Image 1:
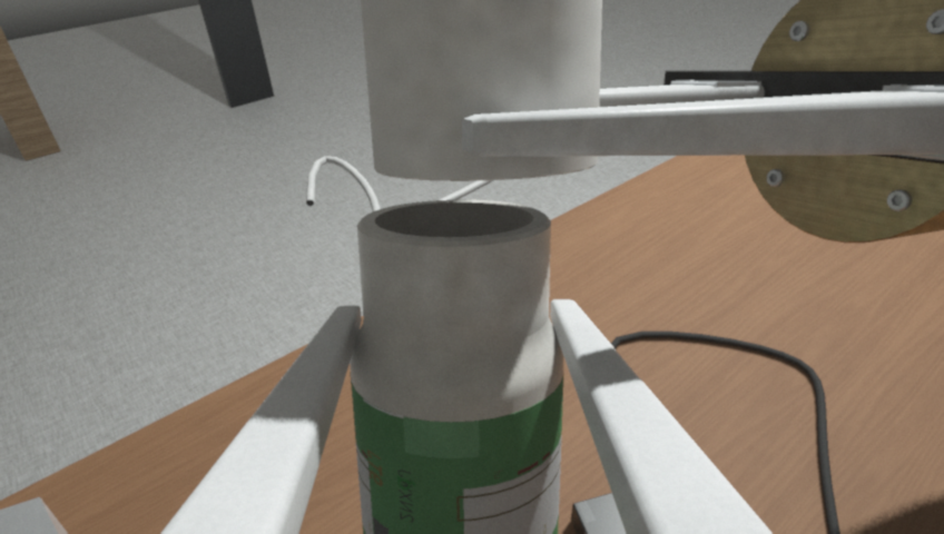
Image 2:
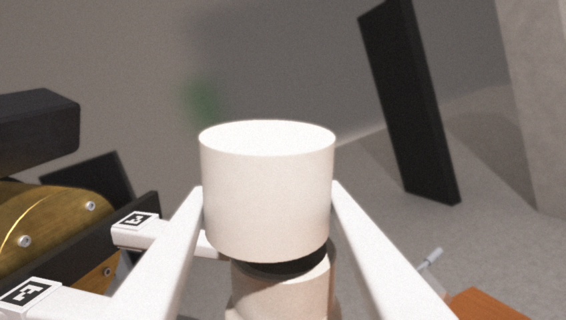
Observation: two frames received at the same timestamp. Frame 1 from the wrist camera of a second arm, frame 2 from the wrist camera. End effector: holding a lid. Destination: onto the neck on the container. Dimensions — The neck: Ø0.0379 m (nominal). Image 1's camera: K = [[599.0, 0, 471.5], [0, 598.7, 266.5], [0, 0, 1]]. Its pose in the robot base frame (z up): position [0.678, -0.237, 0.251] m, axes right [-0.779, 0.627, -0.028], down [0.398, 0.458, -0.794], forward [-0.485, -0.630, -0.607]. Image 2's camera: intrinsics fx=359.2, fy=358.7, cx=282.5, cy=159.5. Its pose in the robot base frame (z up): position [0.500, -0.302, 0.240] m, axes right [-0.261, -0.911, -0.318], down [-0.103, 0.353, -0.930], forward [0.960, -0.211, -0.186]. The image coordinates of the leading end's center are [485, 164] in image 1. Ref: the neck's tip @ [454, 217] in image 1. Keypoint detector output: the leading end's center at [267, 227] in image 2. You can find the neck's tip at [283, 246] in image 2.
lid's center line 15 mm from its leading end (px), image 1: [483, 80]
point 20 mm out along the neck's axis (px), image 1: [452, 112]
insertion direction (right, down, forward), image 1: [0.01, 0.95, 0.30]
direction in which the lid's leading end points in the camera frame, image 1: [0.03, 0.96, 0.29]
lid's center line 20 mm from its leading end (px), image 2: [267, 171]
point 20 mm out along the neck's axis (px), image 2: [282, 196]
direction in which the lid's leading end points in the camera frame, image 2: [-0.01, 0.95, 0.32]
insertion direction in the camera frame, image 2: [0.01, 0.94, 0.34]
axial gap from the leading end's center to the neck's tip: 11 mm
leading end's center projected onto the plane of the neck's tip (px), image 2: [268, 254]
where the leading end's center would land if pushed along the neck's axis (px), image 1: [485, 220]
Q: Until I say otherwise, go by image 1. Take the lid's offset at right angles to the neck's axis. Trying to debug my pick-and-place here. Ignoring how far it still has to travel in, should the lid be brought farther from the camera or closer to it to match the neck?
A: Farther
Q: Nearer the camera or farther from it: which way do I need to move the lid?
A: Farther from it.
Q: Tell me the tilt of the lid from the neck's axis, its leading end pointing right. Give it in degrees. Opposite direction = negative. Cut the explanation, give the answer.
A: 1
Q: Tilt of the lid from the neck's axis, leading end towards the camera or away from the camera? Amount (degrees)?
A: 1° towards
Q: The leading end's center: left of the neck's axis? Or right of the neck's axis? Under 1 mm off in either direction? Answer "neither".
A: right
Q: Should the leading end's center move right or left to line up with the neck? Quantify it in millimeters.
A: 6 mm left
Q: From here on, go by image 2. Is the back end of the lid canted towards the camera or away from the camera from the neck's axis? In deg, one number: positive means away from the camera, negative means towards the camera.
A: 1
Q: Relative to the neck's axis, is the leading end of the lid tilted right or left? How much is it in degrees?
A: 1° left
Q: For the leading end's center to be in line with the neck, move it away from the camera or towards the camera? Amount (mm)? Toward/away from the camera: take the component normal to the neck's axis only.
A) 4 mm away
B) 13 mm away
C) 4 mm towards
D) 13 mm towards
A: A
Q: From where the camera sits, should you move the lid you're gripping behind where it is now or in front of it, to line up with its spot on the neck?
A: Behind
